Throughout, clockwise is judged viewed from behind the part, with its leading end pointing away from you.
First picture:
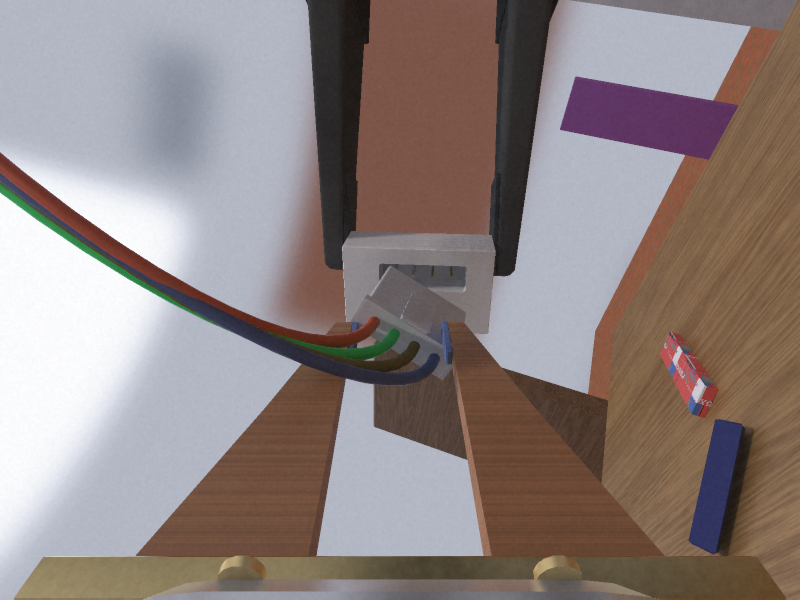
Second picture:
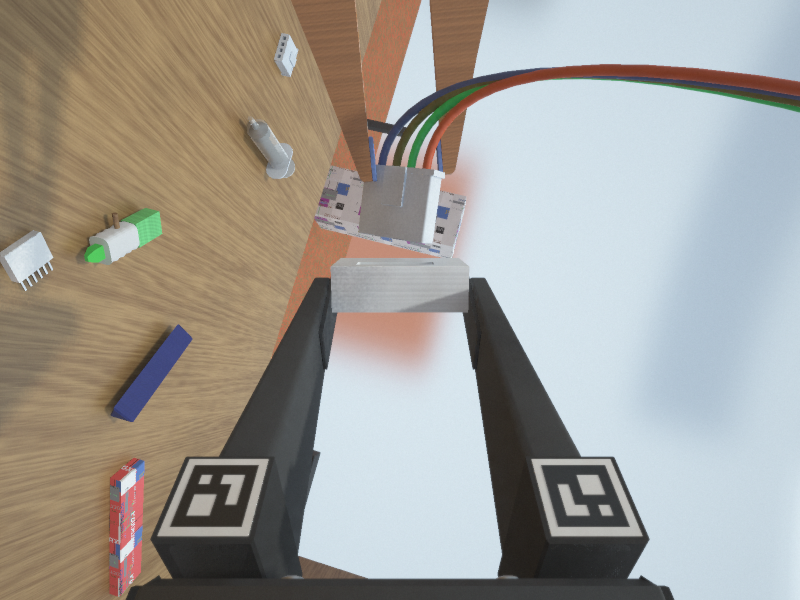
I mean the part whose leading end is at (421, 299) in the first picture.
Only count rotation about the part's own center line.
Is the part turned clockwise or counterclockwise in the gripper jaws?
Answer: clockwise
